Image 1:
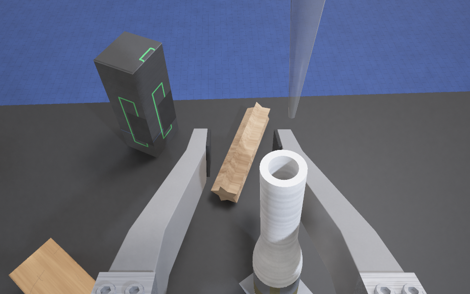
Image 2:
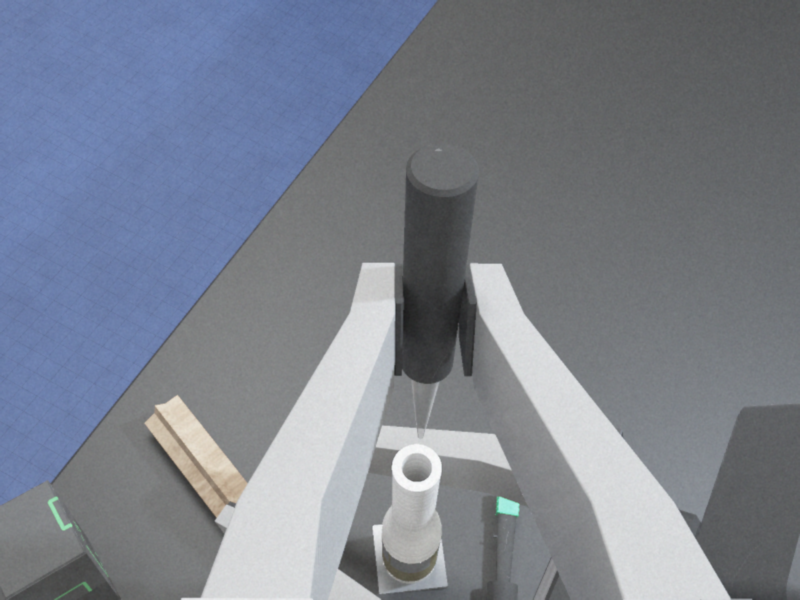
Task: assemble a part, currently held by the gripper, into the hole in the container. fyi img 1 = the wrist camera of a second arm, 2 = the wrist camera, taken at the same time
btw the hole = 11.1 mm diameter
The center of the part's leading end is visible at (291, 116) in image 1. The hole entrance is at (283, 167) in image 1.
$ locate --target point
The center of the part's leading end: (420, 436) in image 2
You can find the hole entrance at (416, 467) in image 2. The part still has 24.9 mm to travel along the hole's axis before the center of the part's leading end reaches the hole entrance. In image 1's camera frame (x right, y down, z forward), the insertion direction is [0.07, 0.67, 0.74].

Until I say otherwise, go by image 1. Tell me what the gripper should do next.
Swing the part's tail end 3° to the left, pivoting on its tip. Shift the part 1.4 mm to the left. Then guide it straight in.
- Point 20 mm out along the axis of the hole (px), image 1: (286, 128)
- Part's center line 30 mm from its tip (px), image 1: (304, 25)
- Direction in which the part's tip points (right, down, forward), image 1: [0.02, 0.69, 0.73]
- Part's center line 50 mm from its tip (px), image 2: (427, 358)
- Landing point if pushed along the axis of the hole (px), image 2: (418, 463)
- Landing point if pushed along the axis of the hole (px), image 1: (287, 166)
